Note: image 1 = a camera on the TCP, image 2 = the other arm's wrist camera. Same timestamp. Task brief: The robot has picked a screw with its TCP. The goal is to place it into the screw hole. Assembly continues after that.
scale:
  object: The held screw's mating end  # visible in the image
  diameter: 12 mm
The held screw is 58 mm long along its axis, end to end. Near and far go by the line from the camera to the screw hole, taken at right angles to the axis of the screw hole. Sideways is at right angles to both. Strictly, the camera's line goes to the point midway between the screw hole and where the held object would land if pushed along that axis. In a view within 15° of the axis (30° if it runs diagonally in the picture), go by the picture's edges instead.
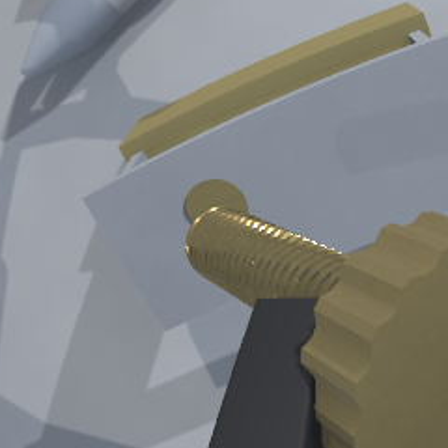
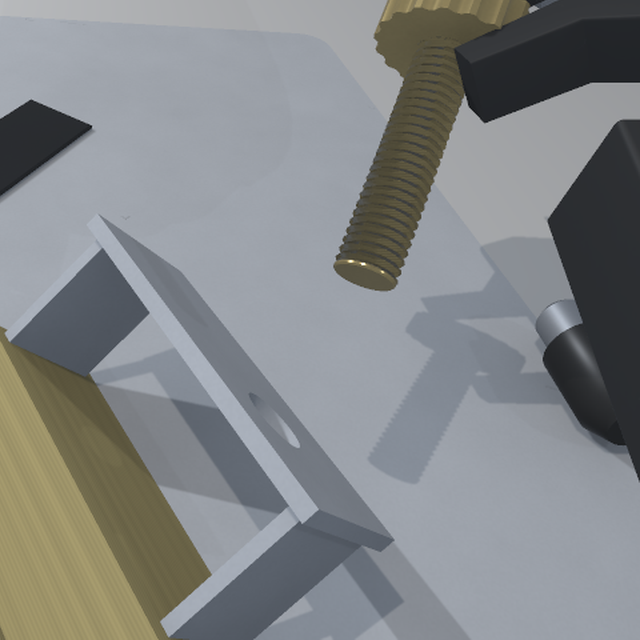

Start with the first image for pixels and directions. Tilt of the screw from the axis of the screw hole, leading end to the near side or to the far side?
far side
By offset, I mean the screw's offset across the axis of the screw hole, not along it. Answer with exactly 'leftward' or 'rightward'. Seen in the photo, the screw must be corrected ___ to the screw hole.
leftward
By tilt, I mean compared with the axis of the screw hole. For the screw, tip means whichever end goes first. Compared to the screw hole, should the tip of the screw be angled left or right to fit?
Right.
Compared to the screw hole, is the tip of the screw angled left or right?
Left.
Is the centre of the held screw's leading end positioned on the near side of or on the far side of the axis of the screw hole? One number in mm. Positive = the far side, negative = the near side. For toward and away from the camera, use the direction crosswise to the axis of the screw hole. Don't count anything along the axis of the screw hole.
-7.6
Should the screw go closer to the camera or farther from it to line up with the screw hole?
Farther
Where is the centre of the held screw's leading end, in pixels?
(217, 241)
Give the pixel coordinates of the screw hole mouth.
(215, 210)
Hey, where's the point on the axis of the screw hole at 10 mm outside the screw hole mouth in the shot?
(210, 230)
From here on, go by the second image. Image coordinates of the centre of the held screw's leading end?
(363, 277)
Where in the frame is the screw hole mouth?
(274, 419)
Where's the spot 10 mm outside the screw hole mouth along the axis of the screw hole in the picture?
(313, 383)
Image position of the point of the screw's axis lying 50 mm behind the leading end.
(447, 51)
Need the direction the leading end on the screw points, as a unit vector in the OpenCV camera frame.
[-0.40, 0.88, -0.26]
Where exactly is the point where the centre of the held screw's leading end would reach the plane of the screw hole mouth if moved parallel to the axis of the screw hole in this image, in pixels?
(244, 389)
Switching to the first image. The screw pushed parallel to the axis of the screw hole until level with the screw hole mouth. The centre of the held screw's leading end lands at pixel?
(232, 177)
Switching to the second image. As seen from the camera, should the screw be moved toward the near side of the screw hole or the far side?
far
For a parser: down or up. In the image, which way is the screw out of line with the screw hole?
up
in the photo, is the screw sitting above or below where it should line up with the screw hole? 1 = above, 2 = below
1
